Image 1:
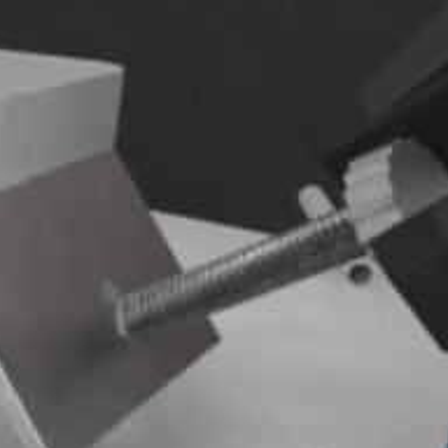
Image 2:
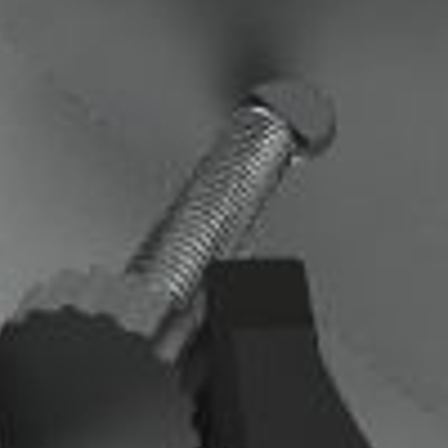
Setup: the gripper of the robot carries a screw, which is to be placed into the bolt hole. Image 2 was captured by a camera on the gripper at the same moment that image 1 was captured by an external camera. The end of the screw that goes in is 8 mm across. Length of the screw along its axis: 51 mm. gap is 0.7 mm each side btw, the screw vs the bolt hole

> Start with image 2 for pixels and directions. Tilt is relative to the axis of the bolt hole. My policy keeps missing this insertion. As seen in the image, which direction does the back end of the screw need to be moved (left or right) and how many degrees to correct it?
Right, 12 degrees
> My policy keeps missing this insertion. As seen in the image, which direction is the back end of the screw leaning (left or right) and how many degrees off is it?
Left, 12 degrees
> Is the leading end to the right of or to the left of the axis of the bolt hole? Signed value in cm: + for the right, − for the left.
-0.26
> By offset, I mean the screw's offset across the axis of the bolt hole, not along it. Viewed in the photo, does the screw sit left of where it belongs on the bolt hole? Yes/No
Yes
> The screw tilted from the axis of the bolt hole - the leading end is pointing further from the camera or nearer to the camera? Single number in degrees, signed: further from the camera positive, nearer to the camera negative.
5
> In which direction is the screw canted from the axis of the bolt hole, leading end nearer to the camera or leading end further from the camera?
further
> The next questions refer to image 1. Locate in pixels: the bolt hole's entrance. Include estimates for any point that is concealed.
[115, 308]
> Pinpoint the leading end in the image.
[131, 320]
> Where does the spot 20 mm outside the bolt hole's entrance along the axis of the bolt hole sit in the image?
[225, 252]
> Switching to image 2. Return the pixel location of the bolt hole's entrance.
[286, 122]
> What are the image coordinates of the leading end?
[259, 140]
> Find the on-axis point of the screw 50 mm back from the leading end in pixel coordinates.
[89, 407]
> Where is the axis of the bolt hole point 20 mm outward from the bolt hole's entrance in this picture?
[273, 235]
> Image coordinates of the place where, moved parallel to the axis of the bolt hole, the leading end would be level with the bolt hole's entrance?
[261, 130]
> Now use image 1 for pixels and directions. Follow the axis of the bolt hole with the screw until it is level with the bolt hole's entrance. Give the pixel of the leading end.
[121, 325]
